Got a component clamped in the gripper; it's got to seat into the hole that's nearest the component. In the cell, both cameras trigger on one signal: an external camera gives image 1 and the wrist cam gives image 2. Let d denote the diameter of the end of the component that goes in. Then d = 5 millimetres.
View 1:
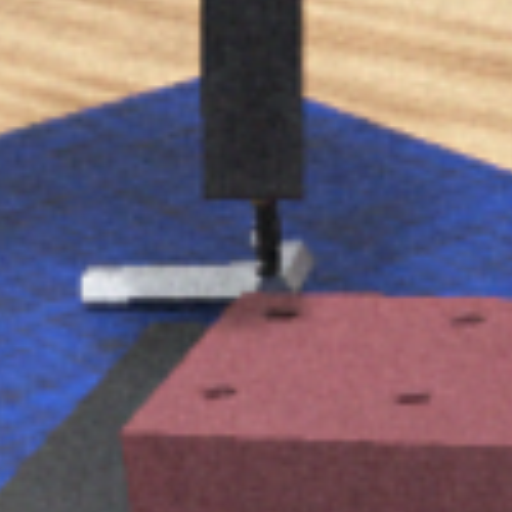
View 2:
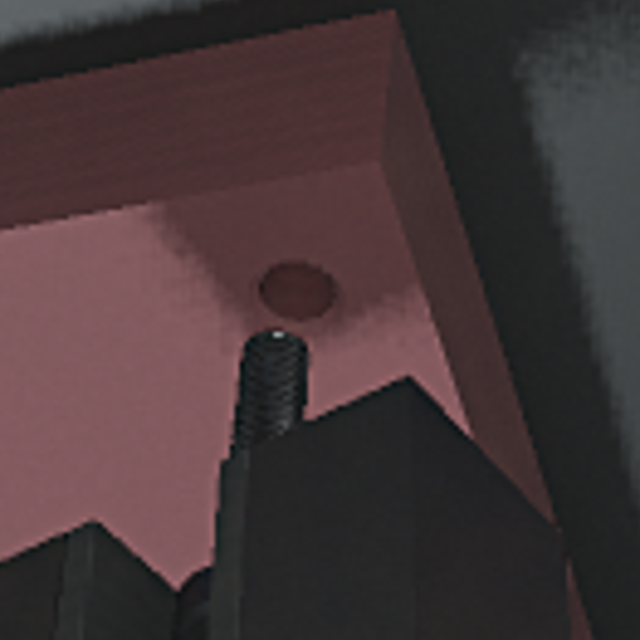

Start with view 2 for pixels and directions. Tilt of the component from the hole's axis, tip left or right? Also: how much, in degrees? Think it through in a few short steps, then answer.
Tip at (275, 353)
10 mm back along its center line: (265, 458)
If it were straight, that would be at (260, 452)
The difference has a component of 5.8 px right
At about 14.99 px/mm, that's 5.8 / 14.99 = 0.4 mm
Its back end leans asin(0.4 / 10) = 2° that way, so its tip points left
=> Left, 2°

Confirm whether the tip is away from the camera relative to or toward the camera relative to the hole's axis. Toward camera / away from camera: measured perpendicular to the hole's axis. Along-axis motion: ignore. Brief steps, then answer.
View 2: tip at (275, 353), hole at (296, 298)
View 1: tip at (269, 273), hole at (282, 313)
Let g be the gap along the axis, d the offset away from view 2's camera, and s the offset to the right in view 2
s ≈ -0.9 mm
In view 2 it looks 4.0 mm out along the axis: 0.65 g + 0.76 d = 4.0
In view 1 it looks 7.2 mm out along the axis: 0.93 g - 0.25 d + 0.26 s = 7.2
Solving: g = 7.6 mm, d = -1.3 mm
=> Toward
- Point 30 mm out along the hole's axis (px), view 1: (264, 152)
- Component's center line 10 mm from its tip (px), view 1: (266, 219)
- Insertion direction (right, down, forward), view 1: [0.10, 0.94, 0.33]
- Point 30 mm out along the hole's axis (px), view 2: (251, 606)
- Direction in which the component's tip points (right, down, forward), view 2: [0.07, -0.66, 0.75]
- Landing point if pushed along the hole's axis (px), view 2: (286, 283)
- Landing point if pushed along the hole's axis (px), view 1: (273, 313)
